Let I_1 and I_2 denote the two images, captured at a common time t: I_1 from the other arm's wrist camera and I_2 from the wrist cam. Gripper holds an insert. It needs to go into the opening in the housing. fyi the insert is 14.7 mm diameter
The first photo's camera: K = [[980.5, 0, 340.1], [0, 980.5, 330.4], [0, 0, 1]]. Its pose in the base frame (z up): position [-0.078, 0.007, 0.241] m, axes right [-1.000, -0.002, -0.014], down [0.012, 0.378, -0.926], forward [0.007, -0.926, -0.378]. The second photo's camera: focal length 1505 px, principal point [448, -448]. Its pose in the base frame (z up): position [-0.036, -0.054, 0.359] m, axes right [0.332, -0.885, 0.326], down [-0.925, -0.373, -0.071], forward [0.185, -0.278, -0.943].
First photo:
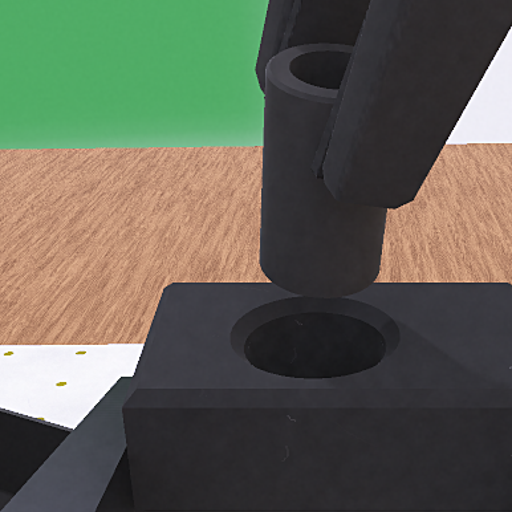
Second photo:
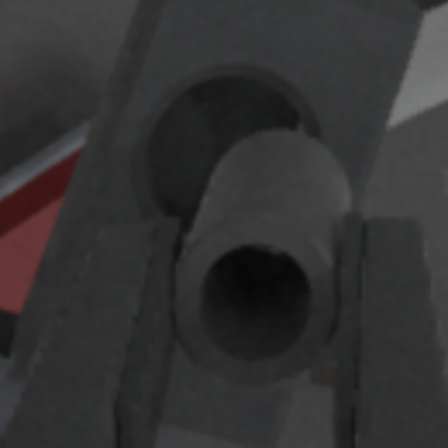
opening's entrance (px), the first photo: [315, 334]
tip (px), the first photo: [319, 261]
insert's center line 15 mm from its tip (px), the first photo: [328, 151]
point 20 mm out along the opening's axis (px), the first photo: [312, 175]
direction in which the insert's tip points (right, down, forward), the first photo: [-0.08, 0.78, 0.62]
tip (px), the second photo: [278, 203]
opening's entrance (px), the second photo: [228, 162]
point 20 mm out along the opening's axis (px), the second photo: [244, 225]
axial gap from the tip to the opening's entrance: 0.0072 m
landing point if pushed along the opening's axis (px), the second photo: [271, 181]
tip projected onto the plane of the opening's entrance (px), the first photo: [320, 314]
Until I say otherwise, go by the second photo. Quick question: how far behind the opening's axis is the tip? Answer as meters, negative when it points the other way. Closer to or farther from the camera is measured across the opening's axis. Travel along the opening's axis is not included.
0.0035
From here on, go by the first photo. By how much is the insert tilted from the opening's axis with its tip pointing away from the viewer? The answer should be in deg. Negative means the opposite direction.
10
